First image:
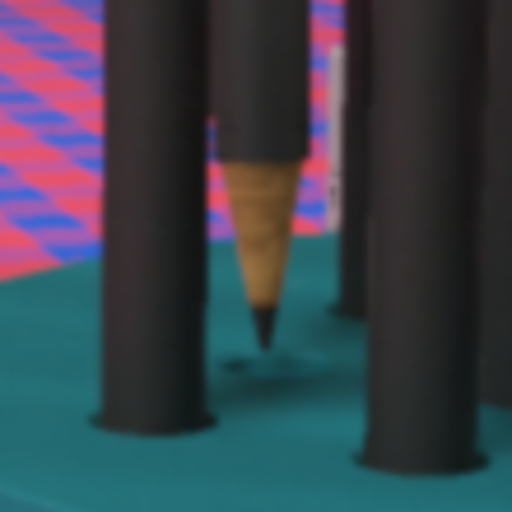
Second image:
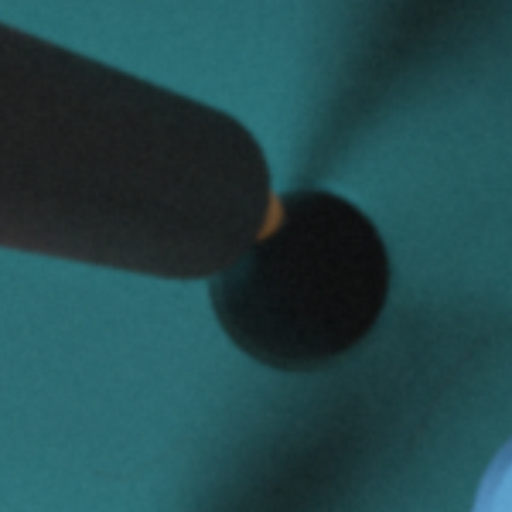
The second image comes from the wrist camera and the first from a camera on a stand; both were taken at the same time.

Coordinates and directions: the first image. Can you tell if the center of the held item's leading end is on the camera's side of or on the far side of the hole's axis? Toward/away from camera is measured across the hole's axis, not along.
far side
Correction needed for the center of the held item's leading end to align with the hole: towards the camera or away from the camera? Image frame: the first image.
towards
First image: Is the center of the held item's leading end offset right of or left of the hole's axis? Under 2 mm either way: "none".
none
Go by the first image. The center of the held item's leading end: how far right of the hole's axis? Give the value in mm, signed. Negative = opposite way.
-1
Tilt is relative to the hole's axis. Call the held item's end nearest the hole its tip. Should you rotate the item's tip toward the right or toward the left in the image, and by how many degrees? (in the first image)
Toward the left, 2°
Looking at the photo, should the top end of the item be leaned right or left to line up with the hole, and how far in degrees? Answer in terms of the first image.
Right, 2°
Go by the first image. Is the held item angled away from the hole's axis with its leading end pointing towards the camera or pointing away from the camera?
towards
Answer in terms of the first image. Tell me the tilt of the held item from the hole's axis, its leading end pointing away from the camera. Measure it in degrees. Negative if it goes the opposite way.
-5
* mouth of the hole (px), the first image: (275, 362)
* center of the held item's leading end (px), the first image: (265, 351)
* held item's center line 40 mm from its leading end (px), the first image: (260, 31)
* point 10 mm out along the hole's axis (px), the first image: (276, 283)
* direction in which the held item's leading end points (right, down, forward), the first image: [0.04, 0.99, 0.11]
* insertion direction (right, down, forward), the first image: [0.03, 0.98, 0.20]
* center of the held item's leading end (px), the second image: (279, 219)
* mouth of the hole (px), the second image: (302, 275)
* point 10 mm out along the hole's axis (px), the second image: (271, 278)
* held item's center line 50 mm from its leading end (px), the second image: (58, 154)
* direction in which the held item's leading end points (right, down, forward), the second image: [0.35, 0.02, 0.94]
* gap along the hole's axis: 0 mm
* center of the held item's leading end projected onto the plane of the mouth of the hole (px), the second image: (279, 219)
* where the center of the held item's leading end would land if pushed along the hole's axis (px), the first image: (265, 353)
